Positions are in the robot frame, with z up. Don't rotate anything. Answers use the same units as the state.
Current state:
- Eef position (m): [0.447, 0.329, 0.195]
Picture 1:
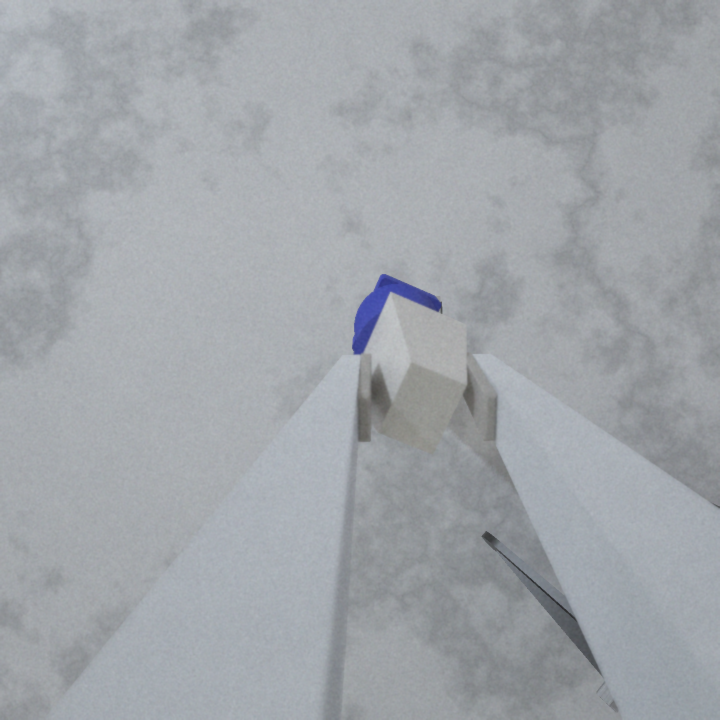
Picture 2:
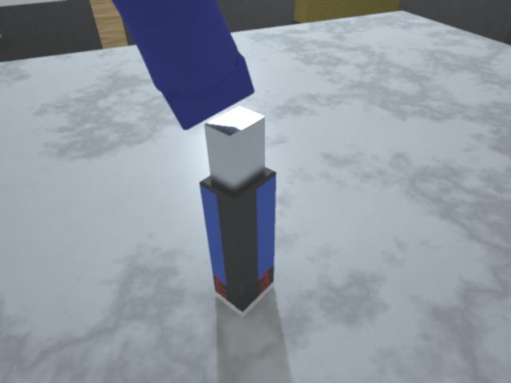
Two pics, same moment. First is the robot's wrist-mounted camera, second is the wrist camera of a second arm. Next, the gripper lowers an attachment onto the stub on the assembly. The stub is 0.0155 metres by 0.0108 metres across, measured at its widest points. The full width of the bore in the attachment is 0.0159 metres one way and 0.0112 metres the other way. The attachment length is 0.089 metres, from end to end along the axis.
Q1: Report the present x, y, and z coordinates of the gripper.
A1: [0.447, 0.329, 0.195]
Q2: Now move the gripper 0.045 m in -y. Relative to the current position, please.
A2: [0.000, -0.045, 0.000]
